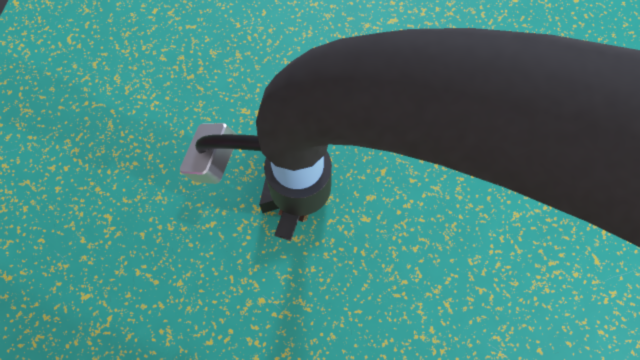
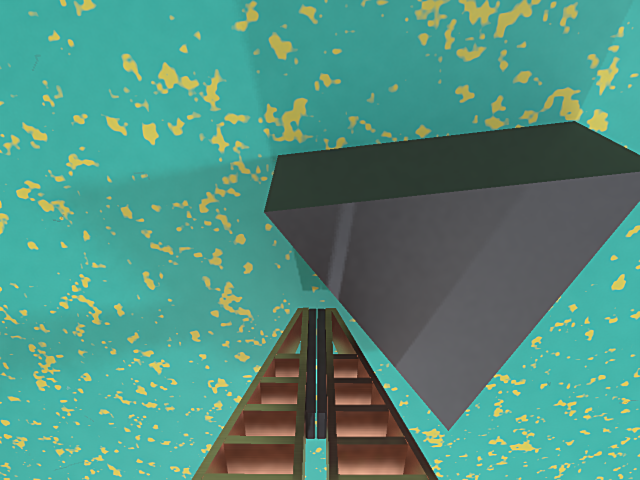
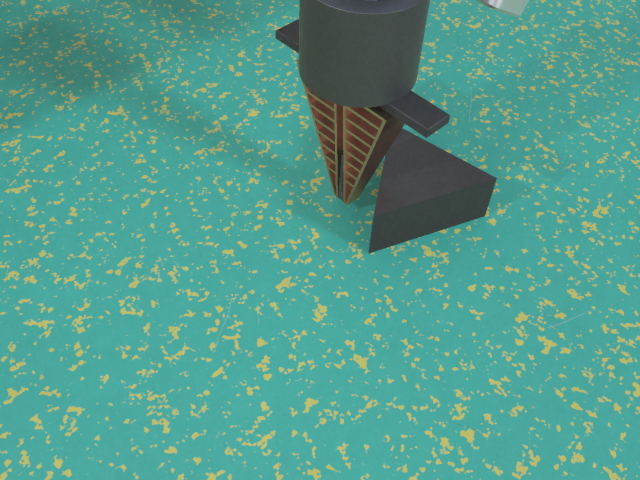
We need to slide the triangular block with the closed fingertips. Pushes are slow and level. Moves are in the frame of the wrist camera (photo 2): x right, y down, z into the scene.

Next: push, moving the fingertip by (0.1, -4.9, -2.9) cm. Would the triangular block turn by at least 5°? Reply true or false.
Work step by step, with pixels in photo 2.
The push goes from (316, 320) to (319, 141).
In photo 2, it goes mostly up.
The center of mass is at (437, 251). Projected to the push's height, it's at (430, 235).
The push's line passes left of the center of mass.
Pushing up, left of the center of mass, turns it clockwise.
Answer: true

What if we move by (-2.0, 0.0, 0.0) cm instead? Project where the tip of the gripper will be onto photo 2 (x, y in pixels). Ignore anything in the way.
(251, 320)
